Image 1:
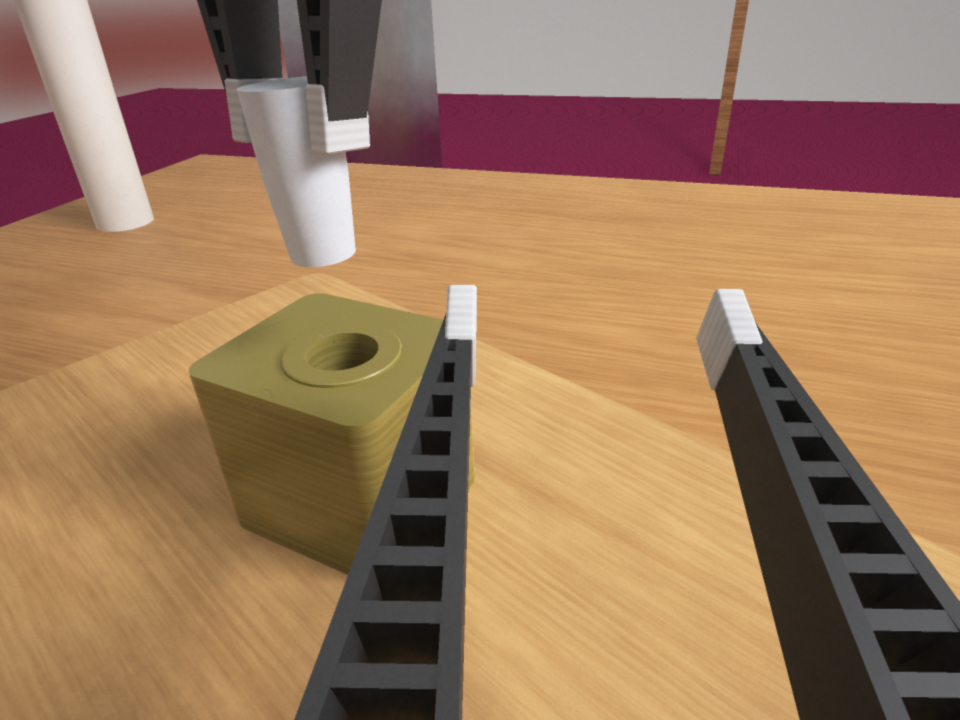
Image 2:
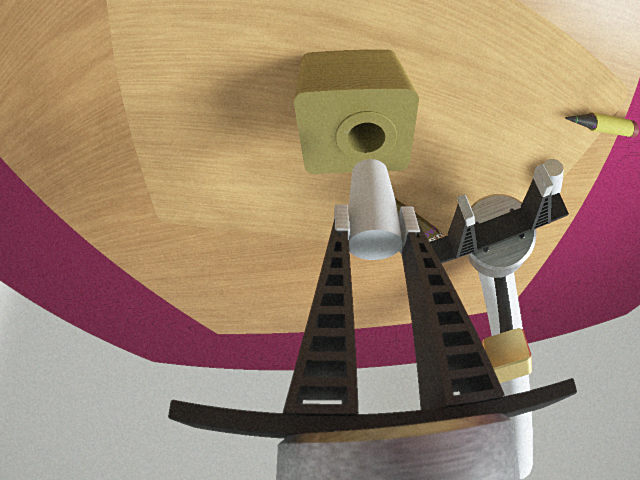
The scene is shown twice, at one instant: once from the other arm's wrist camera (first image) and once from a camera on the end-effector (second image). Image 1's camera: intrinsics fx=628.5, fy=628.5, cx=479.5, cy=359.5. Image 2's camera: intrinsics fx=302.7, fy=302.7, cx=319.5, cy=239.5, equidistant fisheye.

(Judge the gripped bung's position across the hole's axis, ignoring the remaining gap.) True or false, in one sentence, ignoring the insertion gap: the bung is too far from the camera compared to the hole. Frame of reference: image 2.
False, it is not too far from the camera.
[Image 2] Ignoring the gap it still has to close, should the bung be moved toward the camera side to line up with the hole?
No
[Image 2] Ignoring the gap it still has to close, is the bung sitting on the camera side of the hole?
Yes
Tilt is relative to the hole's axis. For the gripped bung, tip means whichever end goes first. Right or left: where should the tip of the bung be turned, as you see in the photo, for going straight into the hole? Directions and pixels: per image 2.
left
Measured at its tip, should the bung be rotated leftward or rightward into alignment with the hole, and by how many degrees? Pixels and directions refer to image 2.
Leftward, 2°
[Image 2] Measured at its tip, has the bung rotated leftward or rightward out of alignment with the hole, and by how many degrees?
Rightward, 2°
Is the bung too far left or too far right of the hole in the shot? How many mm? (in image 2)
Left, 1.2 mm
